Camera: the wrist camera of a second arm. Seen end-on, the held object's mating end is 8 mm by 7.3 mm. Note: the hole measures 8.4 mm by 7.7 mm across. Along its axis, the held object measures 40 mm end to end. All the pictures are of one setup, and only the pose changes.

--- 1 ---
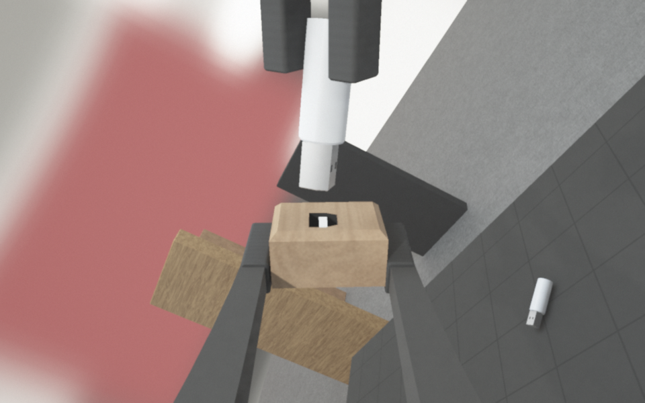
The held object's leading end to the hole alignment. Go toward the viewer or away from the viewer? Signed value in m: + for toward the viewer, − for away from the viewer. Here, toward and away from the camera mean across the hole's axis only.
-0.001

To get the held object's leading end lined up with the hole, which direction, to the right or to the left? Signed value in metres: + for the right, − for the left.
0.001

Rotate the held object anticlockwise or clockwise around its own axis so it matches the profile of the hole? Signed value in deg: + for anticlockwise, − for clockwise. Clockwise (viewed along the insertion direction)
20

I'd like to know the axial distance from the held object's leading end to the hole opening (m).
0.011

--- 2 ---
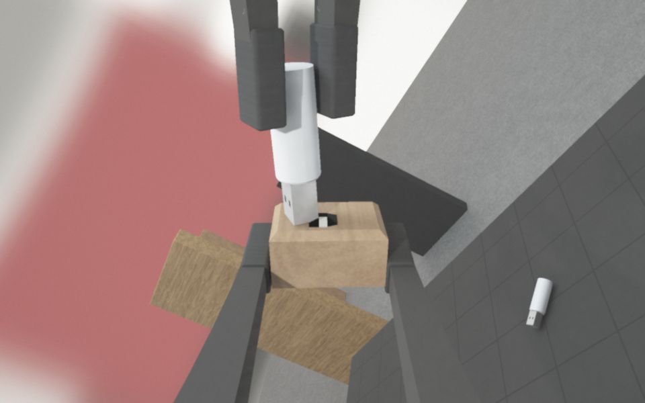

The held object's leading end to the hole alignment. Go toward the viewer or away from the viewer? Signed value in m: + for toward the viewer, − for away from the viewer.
0.001

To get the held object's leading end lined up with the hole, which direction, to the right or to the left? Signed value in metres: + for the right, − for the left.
0.006

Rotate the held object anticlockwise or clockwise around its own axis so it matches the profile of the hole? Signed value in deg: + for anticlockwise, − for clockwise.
-22

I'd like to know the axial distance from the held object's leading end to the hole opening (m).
0.000

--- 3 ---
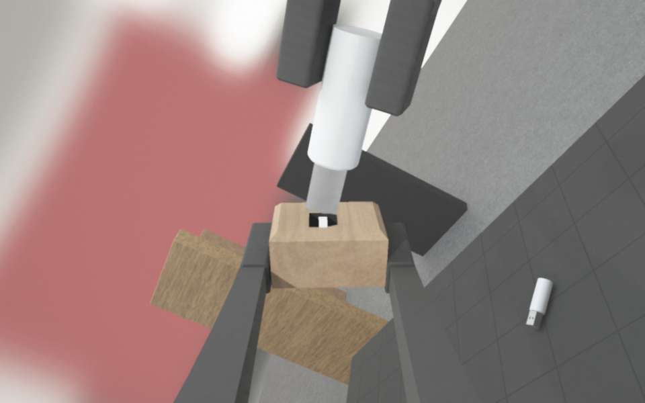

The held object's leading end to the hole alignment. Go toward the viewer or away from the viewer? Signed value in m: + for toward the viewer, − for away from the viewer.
-0.012

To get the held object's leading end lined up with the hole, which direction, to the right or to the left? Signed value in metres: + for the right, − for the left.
0.000

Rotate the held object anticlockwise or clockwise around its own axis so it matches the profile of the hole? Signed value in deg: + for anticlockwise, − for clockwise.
8

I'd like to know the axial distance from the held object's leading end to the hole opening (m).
0.010

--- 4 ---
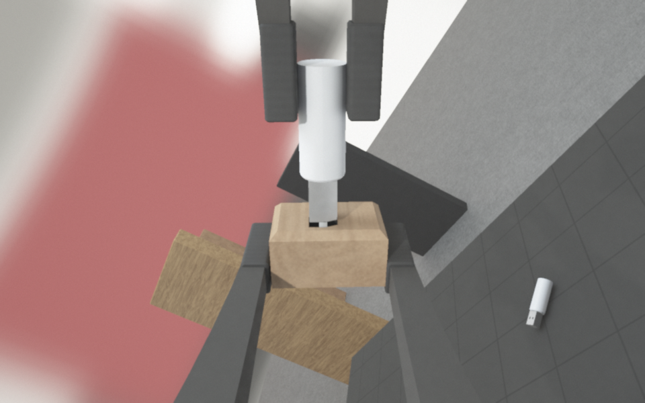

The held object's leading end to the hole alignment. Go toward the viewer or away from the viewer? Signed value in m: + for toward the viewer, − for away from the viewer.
0.000

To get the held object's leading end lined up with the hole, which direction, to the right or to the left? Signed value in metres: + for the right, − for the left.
0.000

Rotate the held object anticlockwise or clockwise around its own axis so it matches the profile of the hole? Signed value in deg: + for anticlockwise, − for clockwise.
0

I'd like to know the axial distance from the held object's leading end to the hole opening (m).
0.001

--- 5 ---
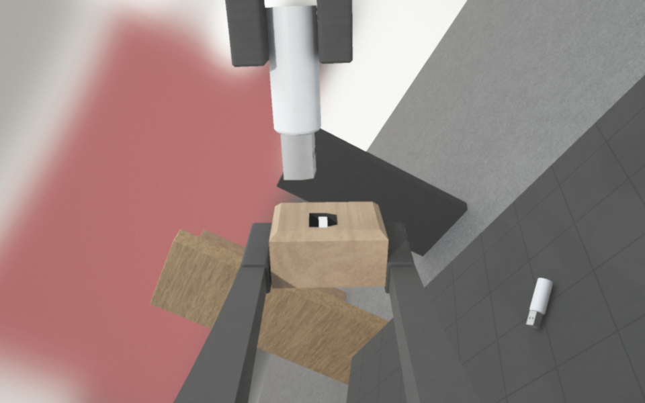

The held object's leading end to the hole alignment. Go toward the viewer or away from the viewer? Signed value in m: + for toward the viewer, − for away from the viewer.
0.000

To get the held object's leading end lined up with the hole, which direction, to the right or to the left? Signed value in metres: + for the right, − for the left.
0.006

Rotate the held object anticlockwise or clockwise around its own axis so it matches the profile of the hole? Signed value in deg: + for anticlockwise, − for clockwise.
6

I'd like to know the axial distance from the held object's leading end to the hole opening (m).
0.013

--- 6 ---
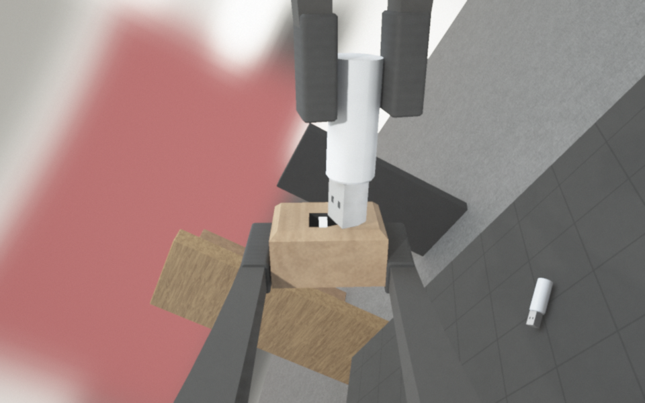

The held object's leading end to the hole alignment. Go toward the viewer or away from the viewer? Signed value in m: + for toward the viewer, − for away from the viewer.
-0.007

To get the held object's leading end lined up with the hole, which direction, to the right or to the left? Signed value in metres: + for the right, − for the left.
-0.006

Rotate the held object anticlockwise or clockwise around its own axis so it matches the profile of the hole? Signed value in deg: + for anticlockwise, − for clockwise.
-24

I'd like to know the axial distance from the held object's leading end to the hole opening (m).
0.004
